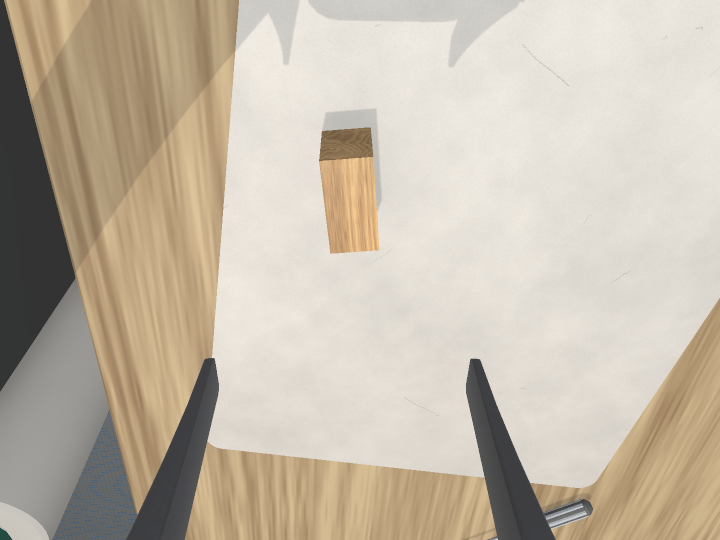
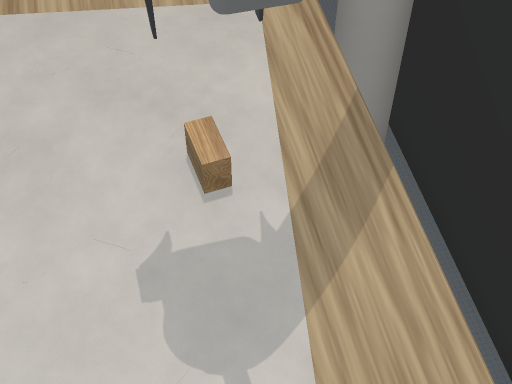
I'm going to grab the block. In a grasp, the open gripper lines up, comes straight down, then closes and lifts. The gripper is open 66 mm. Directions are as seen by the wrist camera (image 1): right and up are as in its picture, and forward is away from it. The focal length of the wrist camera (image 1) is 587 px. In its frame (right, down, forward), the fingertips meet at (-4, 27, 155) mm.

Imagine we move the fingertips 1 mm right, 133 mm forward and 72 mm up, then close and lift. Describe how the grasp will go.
It's held firmly, and lifts cleanly.

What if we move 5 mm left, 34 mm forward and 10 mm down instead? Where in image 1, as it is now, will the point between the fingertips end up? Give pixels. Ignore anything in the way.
(331, 386)

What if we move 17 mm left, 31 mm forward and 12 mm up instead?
(290, 318)

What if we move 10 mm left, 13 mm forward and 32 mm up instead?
(310, 251)

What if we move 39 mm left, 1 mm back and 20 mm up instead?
(192, 297)

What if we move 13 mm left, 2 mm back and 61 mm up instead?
(292, 138)

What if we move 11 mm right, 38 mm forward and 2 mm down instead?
(378, 359)

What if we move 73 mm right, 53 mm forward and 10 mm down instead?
(554, 376)
